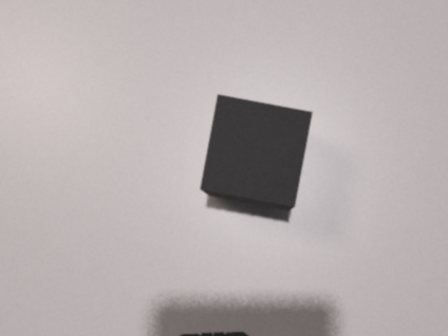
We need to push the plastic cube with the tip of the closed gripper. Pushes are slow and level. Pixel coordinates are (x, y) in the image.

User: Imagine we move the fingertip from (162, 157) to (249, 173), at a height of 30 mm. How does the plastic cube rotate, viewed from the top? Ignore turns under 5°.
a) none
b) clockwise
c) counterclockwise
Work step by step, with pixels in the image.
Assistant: In the image, it goes mostly right.
The center of mass is at (256, 157). Projected to the push's height, it's at (256, 152).
The push's line passes below the center of mass.
Pushing right, below the center of mass, turns it counterclockwise.
Answer: c
